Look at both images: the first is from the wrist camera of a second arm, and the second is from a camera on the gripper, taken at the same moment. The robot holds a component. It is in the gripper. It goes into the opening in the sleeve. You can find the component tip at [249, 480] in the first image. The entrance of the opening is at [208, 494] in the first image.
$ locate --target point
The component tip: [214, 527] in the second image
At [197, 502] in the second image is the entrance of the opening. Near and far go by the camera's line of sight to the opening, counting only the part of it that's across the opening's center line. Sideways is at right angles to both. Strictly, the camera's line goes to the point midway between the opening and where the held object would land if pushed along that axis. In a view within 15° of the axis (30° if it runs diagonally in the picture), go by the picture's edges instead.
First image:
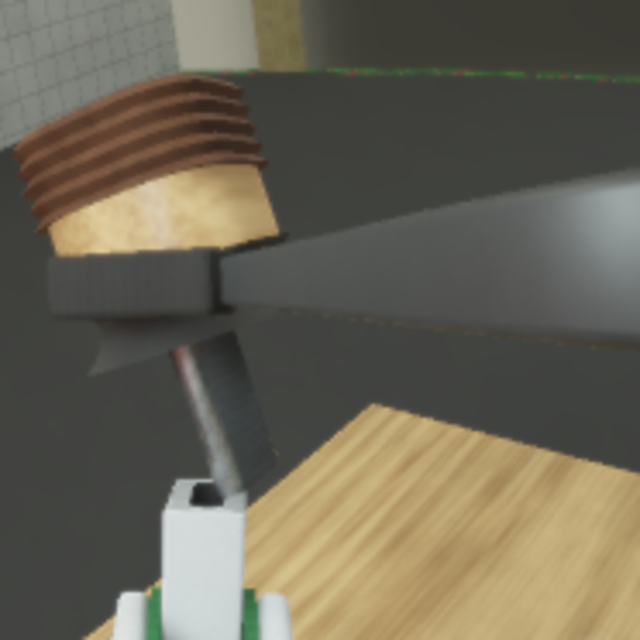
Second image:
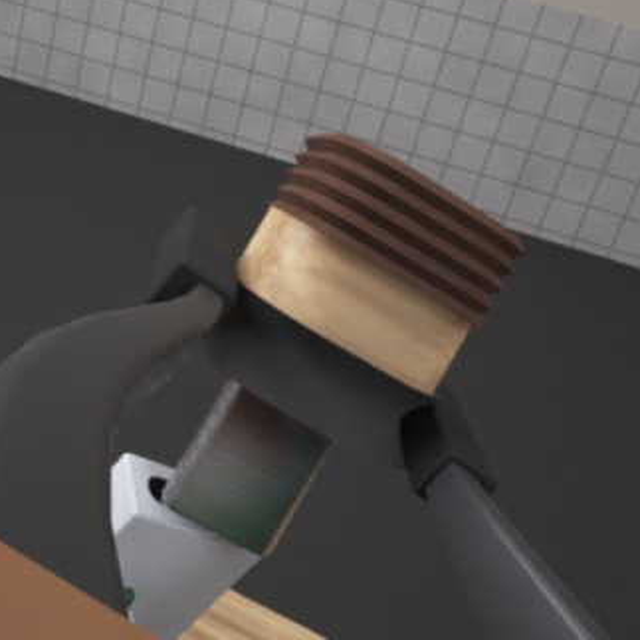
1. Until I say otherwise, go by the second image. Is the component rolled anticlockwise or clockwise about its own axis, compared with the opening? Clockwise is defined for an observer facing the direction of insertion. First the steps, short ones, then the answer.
Across its tip, its midline runs from [162, 500] to [264, 553]
Matched to the opening, that would run from [167, 512] to [257, 540]
So it's rolled about 21° clockwise
=> Clockwise
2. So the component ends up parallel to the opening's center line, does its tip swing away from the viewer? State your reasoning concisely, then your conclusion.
If it were straight, the component would be seen about 56° from end-on
It's seen about 71° from end-on
Its rear end leans 71 - 56 = 15° away from the viewer, so its tip points toward the viewer
=> Yes
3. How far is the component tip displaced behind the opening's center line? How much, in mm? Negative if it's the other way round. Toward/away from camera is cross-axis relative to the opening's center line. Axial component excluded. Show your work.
The second image: tip at [214, 527], opening at [197, 502]
The first image: tip at [249, 480], opening at [208, 494]
Let g be the gap along the axis, d the offset away from the second image's camera, and s the offset to the right in the second image
s ≈ 3.9 mm
In the second image it looks -0.5 mm out along the axis: 0.83 g + 0.55 d - 0.01 s = -0.5
In the first image it looks 5.8 mm across the axis (right is positive): -0.66 d + 0.75 s = 5.8
Solving: g = 2.3 mm, d = -4.4 mm
=> -4.4
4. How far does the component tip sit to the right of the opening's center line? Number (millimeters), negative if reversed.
+3.9
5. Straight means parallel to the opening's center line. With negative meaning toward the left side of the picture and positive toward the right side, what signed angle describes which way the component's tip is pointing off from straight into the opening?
+14°
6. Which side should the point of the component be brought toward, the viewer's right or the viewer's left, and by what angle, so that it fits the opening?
The viewer's left, 14°
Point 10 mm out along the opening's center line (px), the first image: [210, 424]
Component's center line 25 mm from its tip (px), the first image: [193, 310]
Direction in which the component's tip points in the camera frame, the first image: [0.32, 0.95, -0.02]
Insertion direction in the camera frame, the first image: [-0.02, 1.00, 0.01]
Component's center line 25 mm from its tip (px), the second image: [306, 367]
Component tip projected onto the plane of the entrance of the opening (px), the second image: [203, 537]
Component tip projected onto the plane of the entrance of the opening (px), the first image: [249, 496]
